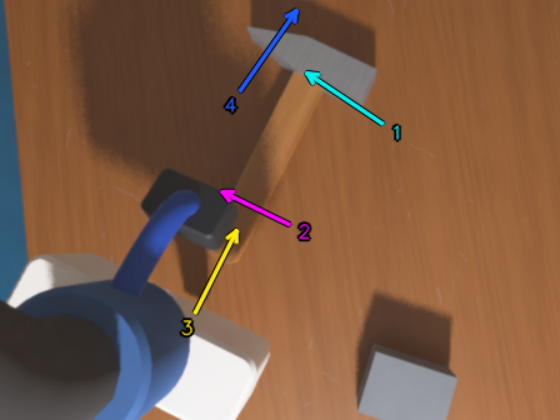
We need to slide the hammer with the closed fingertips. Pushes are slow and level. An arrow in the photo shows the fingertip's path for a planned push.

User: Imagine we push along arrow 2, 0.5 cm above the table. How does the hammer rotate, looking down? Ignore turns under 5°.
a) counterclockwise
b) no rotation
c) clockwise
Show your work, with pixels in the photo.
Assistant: The push goes from (289, 224) to (222, 191).
In the photo, it goes mostly left.
The center of mass is at (315, 76).
The push's line passes below the center of mass.
Pushing left, below the center of mass, turns it clockwise.
Answer: c
